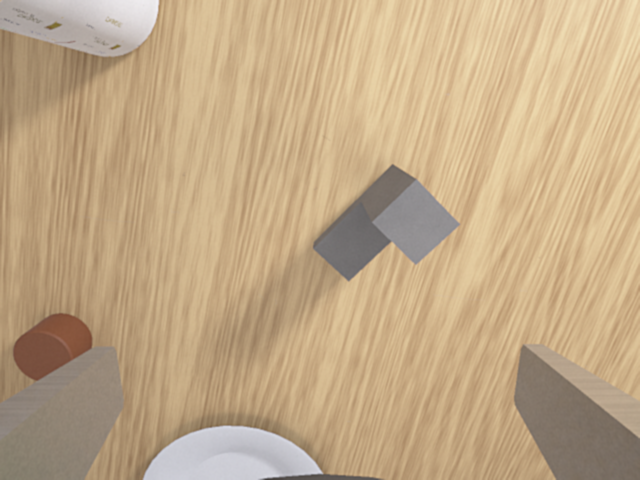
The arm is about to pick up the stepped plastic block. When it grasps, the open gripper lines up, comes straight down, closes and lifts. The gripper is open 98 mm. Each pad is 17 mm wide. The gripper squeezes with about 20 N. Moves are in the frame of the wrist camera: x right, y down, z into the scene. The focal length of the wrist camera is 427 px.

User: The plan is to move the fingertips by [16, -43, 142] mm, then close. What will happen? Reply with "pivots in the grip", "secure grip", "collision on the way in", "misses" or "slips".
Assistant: collision on the way in

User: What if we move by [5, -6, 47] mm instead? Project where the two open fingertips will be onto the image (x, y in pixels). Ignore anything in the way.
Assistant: [195, 317] and [469, 316]

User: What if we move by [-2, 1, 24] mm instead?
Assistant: [152, 352] and [474, 350]

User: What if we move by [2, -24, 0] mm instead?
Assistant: [127, 276] and [524, 274]

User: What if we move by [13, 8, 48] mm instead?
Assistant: [219, 355] and [493, 353]
